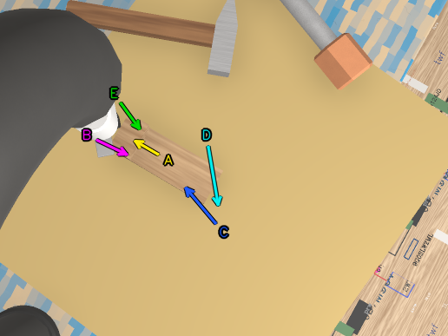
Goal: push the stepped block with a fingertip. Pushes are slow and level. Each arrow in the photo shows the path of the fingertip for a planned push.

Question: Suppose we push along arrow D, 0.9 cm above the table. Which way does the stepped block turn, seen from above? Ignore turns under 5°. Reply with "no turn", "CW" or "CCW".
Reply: CW
